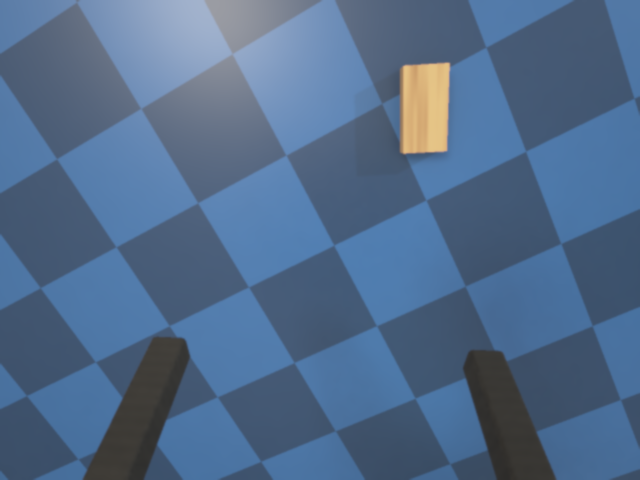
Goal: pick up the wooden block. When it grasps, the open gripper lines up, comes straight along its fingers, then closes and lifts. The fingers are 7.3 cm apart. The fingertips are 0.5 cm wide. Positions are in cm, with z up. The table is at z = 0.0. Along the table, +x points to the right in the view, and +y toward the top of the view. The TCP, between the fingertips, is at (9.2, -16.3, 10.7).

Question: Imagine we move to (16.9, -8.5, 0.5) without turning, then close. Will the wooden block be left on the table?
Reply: Yes
